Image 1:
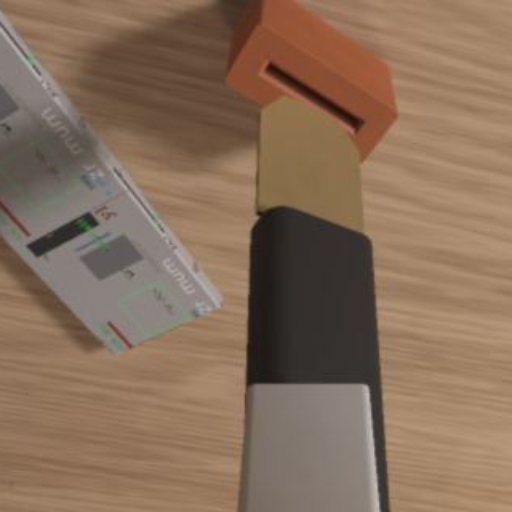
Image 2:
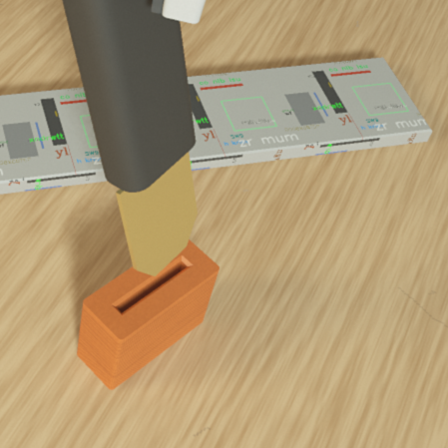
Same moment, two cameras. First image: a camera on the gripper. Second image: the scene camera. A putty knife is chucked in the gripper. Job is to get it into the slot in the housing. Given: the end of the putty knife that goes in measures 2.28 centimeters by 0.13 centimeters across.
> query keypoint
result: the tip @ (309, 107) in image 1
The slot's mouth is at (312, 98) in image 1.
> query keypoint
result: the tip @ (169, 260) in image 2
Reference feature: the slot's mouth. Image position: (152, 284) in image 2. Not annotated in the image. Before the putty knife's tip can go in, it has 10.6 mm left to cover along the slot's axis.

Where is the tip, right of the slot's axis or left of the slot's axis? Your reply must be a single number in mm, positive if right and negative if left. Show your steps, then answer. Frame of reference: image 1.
Tip at (309, 107), slot at (312, 98)
Gap along the axis ≈ 10.6 mm
Pushed straight in, it lands at (309, 85)
Its miss has a component of 3.5 px left
Scale that way ≈ 4.57 px/mm
Offset = 3.5 / 4.57 = 0.8 mm
Final answer: -0.8

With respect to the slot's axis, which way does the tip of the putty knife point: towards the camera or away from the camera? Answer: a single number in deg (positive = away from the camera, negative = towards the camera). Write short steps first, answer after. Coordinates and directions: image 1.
If it were straight, the putty knife would be seen about 25° from end-on
It's seen about 40° from end-on
Its tail end leans 40 - 25 = 15° away from the camera, so its tip points towards the camera
Final answer: -15

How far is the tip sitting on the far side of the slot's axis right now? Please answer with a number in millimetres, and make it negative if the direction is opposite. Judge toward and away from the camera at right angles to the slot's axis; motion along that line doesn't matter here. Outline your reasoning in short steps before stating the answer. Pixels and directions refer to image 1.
Image 1: tip at (309, 107), slot at (312, 98)
Image 2: tip at (169, 260), slot at (152, 284)
Let g be the gap along the axis, d the offset away from image 1's camera, and s the offset to the right in image 1
s ≈ -0.8 mm
In image 1 it looks 1.7 mm out along the axis: 0.41 g + 0.91 d = 1.7
In image 2 it looks 6.8 mm out along the axis: 0.59 g + 0.03 d - 0.81 s = 6.8
Solving: g = 10.6 mm, d = -2.9 mm
Final answer: -2.9

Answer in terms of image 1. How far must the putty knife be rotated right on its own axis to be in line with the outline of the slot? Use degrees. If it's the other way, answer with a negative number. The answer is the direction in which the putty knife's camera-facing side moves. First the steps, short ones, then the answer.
Across its tip, its midline runs from (283, 96) to (334, 118)
Matched to the slot, that would run from (284, 94) to (333, 119)
So it's rolled about 5° left
Final answer: 5

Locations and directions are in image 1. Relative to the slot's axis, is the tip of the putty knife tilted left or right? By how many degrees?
0 degrees
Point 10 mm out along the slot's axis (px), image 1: (313, 118)
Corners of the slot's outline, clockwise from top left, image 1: (269, 63), (360, 122), (354, 130), (263, 73)
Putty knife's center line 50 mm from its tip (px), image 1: (312, 298)
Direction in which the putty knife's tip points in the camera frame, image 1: [-0.01, -0.85, 0.53]
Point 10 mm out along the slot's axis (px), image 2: (158, 261)
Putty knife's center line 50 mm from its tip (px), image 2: (142, 111)
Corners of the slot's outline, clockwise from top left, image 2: (115, 304), (181, 258), (188, 264), (122, 311)
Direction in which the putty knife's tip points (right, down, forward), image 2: [0.18, 0.68, 0.71]
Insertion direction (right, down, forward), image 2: [-0.08, 0.65, 0.76]
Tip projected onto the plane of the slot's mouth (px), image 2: (164, 284)
